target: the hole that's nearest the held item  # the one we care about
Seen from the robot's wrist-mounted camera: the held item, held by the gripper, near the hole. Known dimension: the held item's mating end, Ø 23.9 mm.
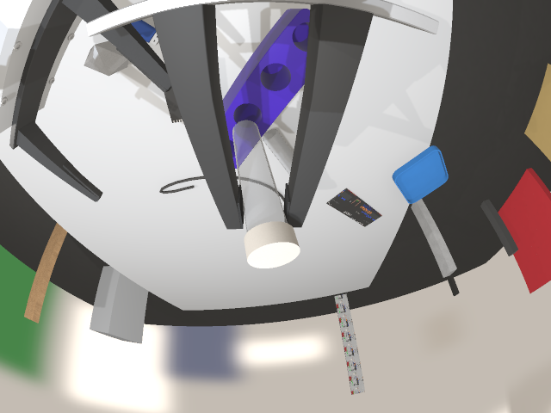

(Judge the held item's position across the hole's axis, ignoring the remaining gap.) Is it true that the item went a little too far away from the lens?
Yes
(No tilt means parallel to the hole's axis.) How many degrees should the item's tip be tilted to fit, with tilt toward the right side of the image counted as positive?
7°
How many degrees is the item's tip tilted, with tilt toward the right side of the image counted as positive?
-7°
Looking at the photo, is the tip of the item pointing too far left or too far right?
It's pointing too far left.
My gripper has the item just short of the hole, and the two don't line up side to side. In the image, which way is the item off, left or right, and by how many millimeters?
Left, 1 mm
